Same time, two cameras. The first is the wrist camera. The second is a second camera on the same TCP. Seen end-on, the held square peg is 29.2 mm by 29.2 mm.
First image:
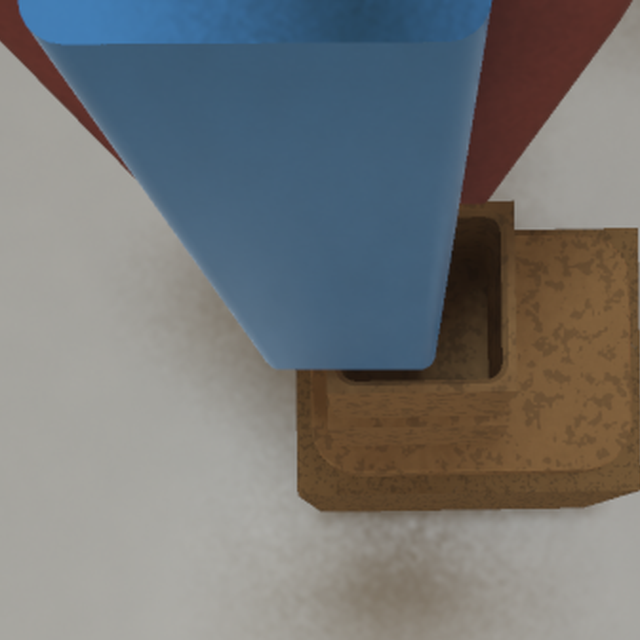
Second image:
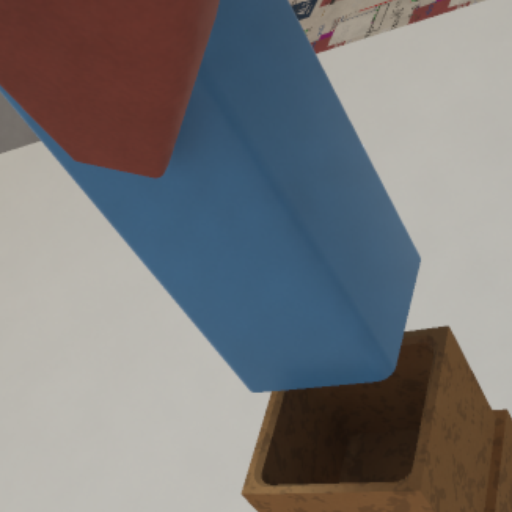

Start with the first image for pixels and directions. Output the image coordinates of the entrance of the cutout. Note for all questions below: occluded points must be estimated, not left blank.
x=420, y=297
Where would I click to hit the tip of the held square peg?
x=349, y=283
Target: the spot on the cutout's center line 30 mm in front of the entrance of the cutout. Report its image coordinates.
x=424, y=244
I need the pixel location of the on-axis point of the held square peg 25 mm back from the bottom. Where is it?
x=340, y=236
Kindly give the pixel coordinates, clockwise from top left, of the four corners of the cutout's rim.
x=337, y=217, x=501, y=214, x=503, y=377, x=339, y=380
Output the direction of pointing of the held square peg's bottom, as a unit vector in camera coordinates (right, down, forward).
[0.02, -0.02, 1.00]
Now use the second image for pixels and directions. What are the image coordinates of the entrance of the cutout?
x=344, y=410
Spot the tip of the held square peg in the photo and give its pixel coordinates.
x=332, y=322
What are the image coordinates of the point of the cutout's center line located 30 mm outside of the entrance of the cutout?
x=267, y=303
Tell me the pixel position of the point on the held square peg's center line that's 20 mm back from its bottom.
x=281, y=245
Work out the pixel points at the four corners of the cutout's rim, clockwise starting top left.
x=292, y=356, x=434, y=337, x=408, y=478, x=255, y=482
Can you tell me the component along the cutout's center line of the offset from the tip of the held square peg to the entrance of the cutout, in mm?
11 mm
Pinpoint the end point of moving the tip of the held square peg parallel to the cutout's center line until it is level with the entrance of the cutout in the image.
x=355, y=357
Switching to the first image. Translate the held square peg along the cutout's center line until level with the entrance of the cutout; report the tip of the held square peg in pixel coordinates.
x=352, y=300
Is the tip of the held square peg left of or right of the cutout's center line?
Left
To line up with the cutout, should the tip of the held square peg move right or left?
Right
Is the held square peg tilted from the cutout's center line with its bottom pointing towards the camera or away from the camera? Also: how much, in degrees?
Away, 1°
